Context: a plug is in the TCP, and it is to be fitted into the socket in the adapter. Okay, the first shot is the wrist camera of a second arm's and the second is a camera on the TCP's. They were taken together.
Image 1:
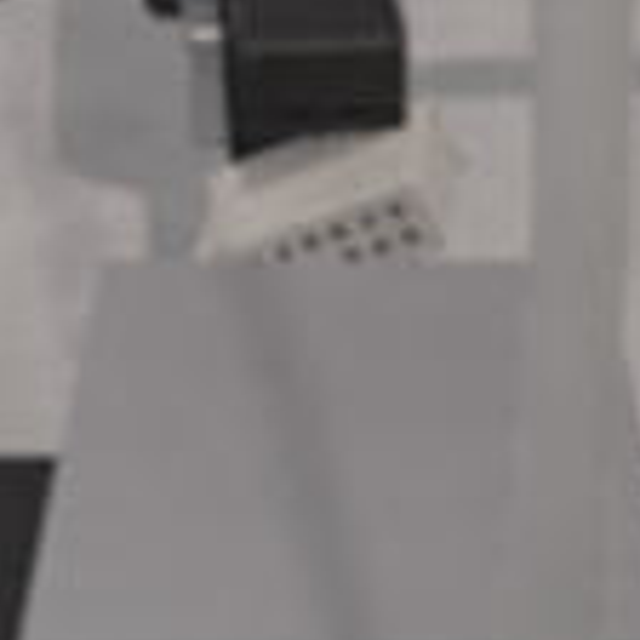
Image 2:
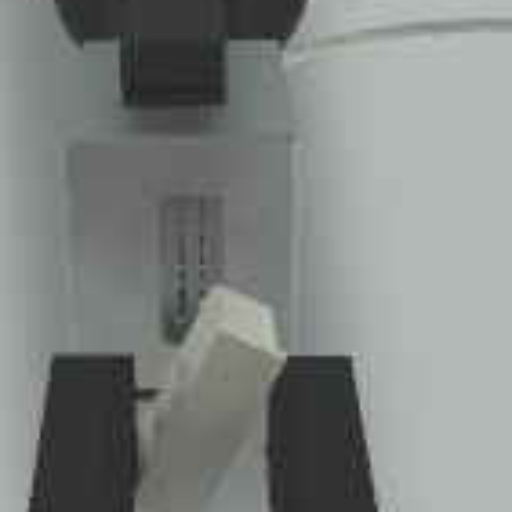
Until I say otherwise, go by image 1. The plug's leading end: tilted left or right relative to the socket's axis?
Left
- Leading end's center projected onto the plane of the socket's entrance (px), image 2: (202, 288)
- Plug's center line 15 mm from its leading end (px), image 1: (335, 174)
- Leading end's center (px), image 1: (318, 255)
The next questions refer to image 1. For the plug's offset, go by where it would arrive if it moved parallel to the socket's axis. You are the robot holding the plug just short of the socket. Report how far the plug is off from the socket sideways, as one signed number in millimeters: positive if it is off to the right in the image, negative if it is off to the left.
-2.9 mm
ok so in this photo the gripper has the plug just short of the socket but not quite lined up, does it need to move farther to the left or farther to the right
farther to the right
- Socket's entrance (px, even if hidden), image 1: (347, 411)
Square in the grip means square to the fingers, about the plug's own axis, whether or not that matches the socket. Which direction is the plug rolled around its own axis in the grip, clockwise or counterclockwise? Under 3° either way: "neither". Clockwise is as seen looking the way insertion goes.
Clockwise
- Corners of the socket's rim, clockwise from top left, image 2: (159, 195), (222, 195), (223, 344), (162, 344)
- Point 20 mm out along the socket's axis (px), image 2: (192, 343)
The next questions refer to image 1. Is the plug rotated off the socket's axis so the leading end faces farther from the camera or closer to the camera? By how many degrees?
0°
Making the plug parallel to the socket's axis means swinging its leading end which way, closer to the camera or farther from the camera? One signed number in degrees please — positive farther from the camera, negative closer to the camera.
0
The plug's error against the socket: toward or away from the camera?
Toward
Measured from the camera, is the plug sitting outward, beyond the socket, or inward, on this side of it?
Inward
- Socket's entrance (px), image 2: (192, 271)
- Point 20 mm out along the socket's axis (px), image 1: (348, 280)
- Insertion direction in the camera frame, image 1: [0.00, 0.37, -0.93]
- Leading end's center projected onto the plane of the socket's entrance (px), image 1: (314, 397)
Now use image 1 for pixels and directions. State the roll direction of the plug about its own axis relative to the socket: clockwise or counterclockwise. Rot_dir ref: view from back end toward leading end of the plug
Clockwise
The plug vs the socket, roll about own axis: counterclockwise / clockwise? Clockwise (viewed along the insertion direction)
Clockwise
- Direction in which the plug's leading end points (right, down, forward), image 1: [-0.10, 0.37, -0.92]
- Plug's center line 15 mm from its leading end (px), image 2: (206, 427)
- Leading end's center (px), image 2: (203, 370)
